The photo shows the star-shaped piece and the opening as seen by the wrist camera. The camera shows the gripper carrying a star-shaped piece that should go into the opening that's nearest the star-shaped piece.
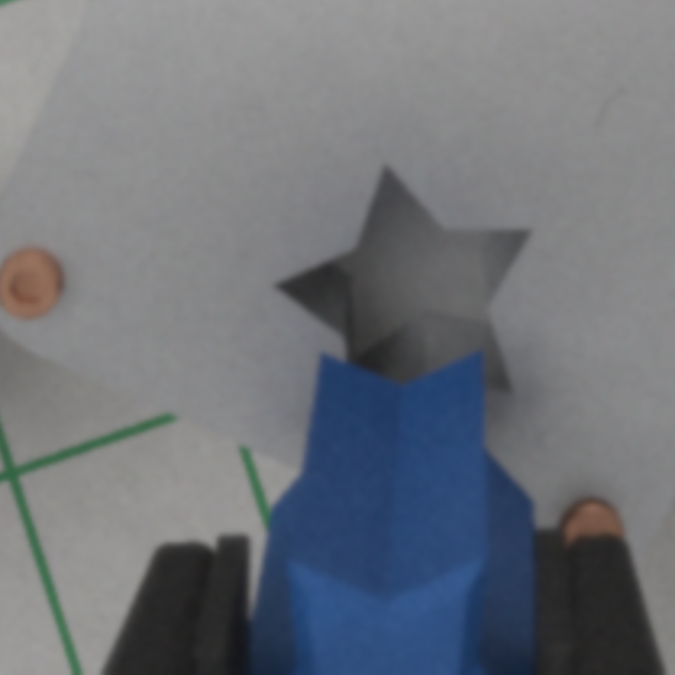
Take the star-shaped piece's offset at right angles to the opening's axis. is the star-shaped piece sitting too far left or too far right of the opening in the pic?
too far left
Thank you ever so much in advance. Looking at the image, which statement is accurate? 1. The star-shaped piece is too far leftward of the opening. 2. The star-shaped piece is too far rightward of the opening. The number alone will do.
1
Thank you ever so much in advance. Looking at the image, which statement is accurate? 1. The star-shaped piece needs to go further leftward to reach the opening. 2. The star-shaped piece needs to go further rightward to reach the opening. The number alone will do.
2
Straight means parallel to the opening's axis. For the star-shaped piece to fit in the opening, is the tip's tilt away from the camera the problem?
No
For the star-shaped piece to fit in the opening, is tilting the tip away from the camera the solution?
Yes
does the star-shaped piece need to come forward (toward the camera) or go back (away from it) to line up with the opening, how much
forward, 11 mm
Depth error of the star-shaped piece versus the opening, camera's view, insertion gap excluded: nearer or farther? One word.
farther
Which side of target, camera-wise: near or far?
Far.
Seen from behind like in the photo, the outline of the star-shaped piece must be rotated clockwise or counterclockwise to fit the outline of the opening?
clockwise
